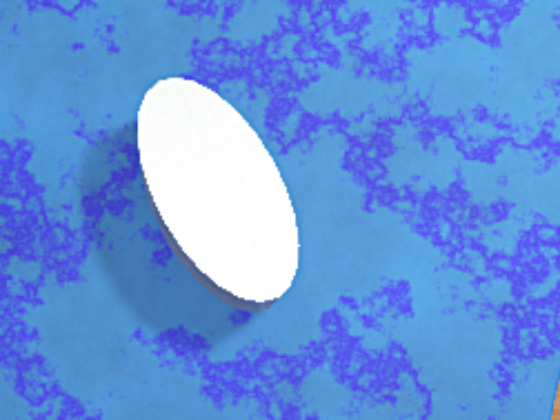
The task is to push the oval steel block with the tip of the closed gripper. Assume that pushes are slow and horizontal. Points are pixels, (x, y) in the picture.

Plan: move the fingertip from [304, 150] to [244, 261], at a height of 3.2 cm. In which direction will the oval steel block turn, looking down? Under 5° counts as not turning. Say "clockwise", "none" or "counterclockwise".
clockwise
